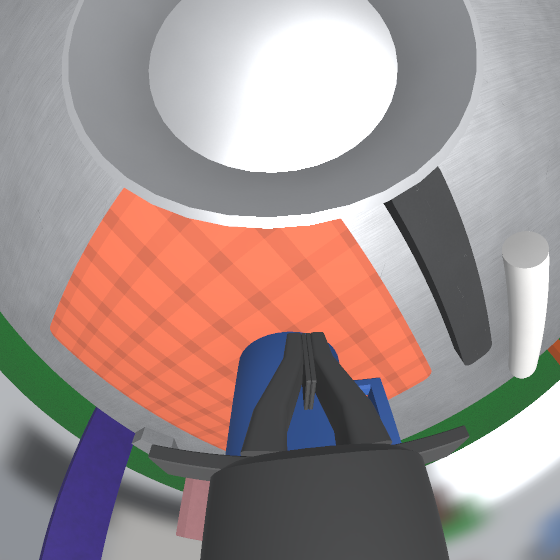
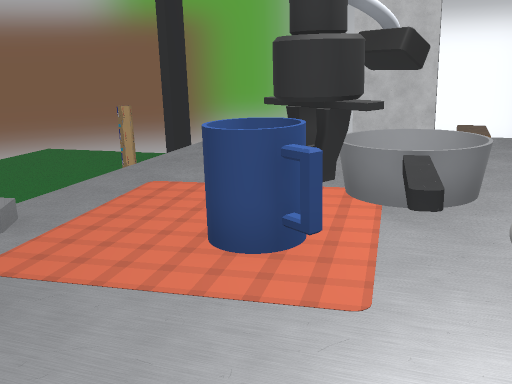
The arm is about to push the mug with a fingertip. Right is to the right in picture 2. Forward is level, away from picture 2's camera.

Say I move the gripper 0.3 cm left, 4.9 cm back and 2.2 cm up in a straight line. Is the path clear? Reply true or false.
false
